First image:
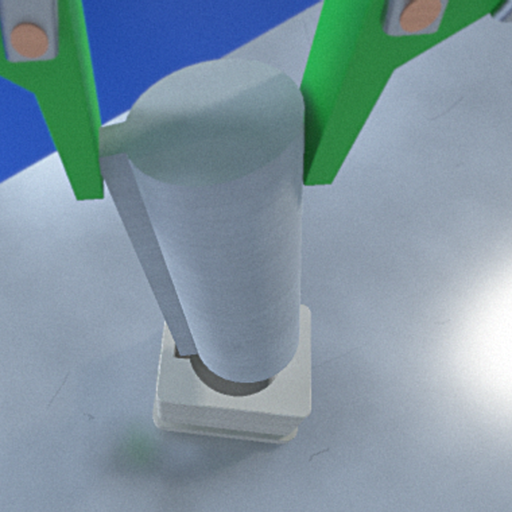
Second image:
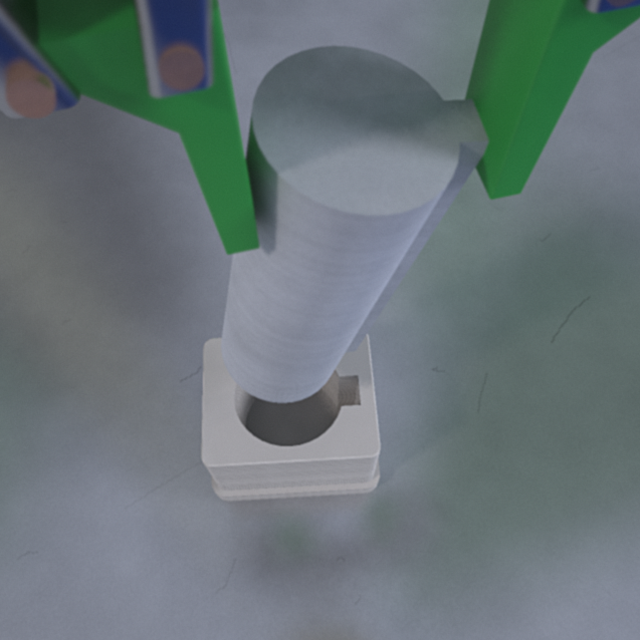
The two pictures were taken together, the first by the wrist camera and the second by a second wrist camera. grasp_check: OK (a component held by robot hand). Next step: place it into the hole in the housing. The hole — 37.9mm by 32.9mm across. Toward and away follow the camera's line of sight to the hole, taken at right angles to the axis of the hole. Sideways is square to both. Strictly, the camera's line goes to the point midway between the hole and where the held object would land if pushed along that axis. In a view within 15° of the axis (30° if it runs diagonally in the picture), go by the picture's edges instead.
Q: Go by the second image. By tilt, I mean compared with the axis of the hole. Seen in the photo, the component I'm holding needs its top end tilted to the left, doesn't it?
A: Yes
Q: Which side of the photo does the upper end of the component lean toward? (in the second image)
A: The right.
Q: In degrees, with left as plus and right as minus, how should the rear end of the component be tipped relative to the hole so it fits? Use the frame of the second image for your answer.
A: +12°
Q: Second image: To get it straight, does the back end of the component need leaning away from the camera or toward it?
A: Away from the camera
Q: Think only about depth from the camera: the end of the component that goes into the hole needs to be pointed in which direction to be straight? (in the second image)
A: Toward the camera
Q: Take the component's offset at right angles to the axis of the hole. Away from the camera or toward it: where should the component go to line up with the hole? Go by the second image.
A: Toward it
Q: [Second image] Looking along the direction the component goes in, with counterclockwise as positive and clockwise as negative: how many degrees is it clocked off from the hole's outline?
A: 10°
